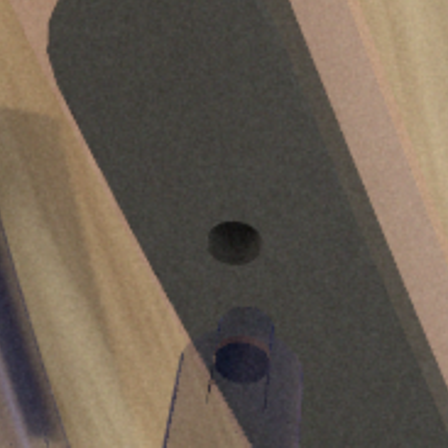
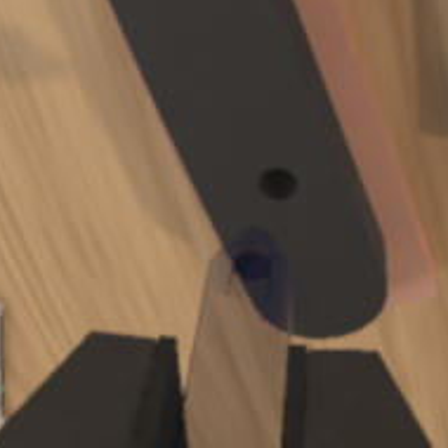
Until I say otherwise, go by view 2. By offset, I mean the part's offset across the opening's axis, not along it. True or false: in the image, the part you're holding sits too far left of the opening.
True
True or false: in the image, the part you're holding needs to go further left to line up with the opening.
False
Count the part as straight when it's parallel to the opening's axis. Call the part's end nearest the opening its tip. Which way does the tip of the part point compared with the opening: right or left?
Left
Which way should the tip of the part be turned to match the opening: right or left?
Right
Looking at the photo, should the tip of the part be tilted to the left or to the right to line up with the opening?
To the right.
